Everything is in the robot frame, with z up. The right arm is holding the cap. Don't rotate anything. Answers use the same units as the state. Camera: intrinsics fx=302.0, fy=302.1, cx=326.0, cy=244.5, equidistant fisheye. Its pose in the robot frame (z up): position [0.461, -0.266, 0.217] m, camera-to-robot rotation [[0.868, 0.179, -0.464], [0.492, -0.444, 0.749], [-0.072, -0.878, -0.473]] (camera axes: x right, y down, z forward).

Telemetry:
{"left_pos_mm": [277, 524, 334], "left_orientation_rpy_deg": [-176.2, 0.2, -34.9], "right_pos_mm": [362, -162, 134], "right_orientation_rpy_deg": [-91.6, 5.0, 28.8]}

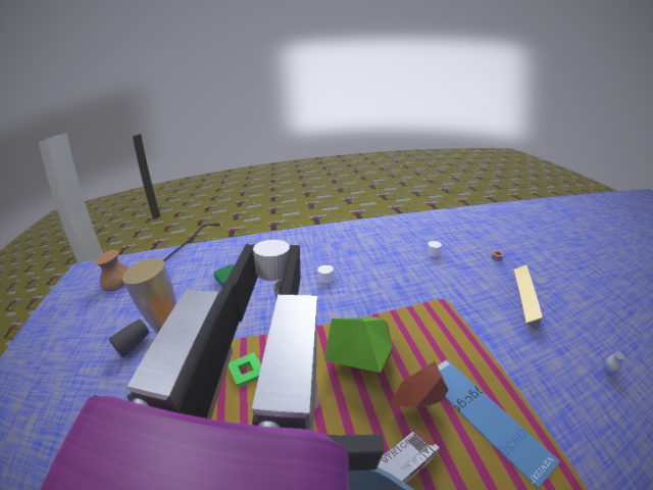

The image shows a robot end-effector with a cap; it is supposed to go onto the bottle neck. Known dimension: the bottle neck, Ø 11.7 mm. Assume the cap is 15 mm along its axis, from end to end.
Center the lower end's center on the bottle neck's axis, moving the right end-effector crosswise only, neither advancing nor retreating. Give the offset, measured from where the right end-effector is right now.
[4, 2, 0]

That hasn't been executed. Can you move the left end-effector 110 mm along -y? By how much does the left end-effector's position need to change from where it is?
[0, -110, 0]

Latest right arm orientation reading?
[-91.6, 5.0, 28.8]
